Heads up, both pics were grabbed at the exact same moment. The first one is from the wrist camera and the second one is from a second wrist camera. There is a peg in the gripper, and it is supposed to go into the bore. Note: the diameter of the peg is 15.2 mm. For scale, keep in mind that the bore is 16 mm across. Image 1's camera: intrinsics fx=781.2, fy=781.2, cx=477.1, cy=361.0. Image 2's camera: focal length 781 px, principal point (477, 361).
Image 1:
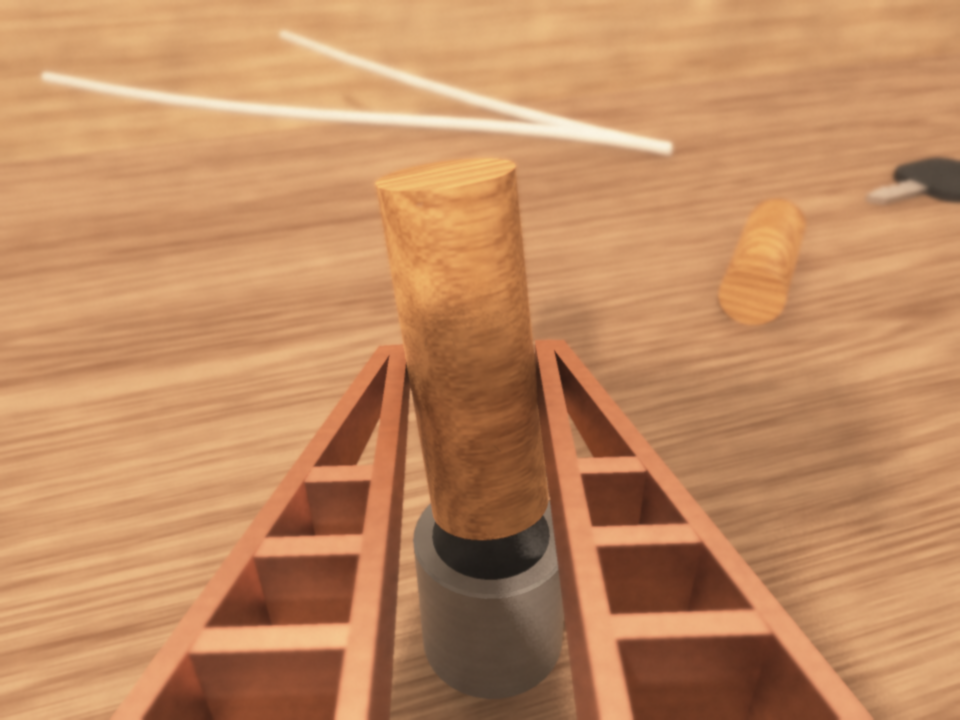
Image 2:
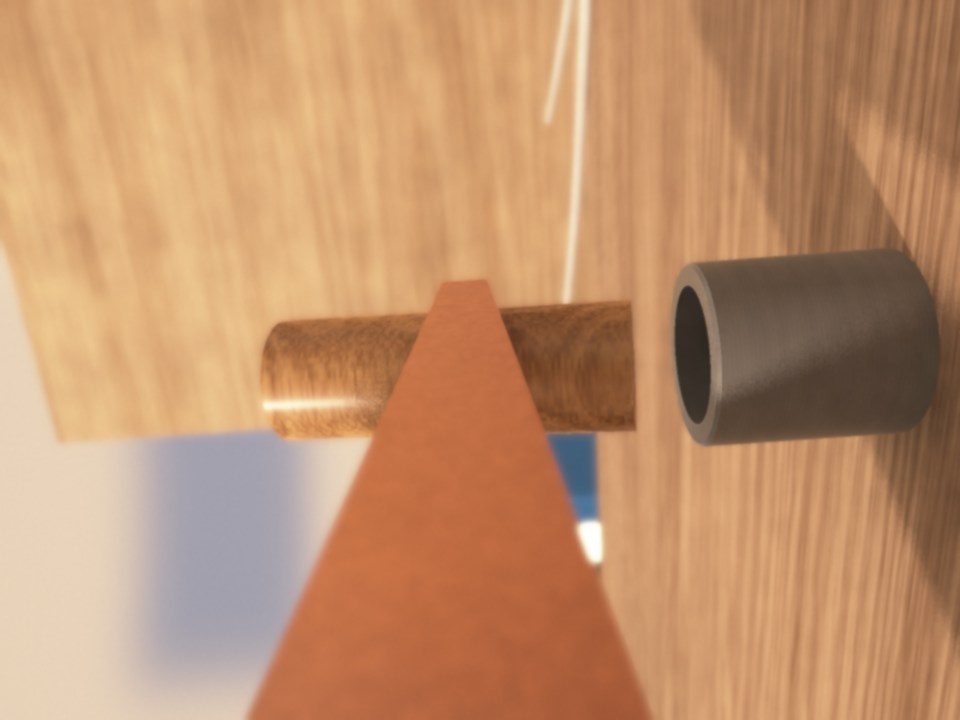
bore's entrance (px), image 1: (490, 532)
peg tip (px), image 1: (490, 502)
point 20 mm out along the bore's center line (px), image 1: (488, 418)
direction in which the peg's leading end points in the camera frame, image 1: [0.12, 0.90, 0.41]
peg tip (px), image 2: (633, 365)
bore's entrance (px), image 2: (691, 354)
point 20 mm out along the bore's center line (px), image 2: (517, 367)
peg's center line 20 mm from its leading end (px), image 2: (463, 372)
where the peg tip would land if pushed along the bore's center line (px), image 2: (693, 361)
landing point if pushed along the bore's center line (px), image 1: (490, 539)

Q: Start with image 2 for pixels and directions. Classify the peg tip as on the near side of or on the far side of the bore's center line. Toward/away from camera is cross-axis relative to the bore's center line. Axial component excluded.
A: near side

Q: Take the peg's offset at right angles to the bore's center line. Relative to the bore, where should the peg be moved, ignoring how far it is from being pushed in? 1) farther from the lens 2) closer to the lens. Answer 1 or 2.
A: 1

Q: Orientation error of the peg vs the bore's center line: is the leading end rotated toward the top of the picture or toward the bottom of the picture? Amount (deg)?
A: 2° down

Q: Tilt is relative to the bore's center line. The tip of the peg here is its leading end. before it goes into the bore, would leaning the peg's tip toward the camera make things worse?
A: yes

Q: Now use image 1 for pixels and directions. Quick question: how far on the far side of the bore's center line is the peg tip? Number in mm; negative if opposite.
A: -1.2

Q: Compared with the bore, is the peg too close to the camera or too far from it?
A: Too close

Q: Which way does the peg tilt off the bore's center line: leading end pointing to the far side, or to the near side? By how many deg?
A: 10° to the near side

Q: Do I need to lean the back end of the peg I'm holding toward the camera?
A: Yes.
